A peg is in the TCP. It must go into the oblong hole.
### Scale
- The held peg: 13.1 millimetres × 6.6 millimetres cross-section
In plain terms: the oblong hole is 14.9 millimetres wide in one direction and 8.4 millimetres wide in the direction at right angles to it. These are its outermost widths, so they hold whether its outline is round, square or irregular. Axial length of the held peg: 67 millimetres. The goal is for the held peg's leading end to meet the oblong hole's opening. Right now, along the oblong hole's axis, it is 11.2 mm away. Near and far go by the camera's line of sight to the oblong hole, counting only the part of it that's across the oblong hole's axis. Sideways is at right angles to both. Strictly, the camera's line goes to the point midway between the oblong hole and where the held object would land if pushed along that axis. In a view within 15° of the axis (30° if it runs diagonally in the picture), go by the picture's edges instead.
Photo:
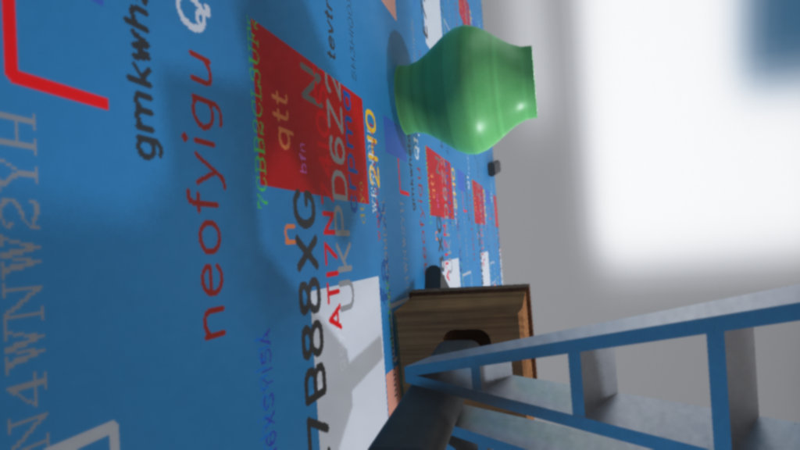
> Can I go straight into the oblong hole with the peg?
Not yet. Move the peg 0.9 mm right. Then push it straight in.
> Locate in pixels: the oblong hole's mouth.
[466, 343]
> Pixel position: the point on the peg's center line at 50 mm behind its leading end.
[420, 424]
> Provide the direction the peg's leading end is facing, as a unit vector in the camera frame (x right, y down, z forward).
[0.25, -0.07, 0.97]
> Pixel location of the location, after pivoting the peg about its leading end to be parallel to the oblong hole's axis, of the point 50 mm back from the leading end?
[420, 425]
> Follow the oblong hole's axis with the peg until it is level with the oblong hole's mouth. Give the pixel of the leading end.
[464, 340]
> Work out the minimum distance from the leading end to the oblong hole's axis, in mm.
0.9 mm
